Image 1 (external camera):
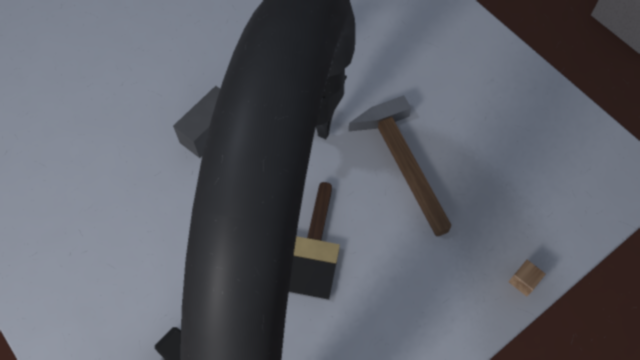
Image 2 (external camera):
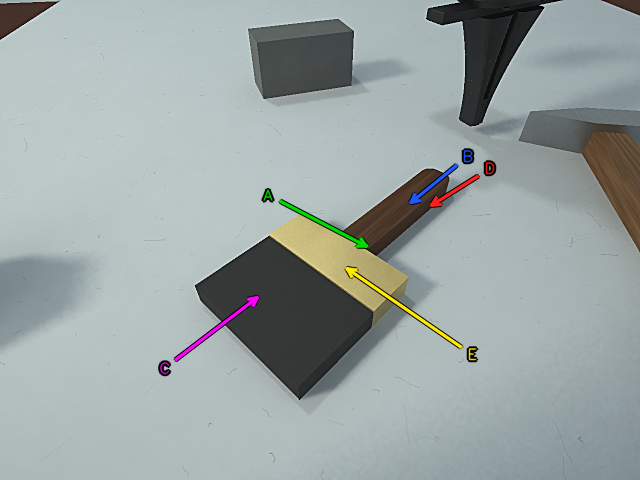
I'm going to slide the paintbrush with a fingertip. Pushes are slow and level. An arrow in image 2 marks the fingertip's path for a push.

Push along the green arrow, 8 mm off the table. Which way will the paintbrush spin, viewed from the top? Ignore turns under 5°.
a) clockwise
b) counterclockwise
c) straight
a
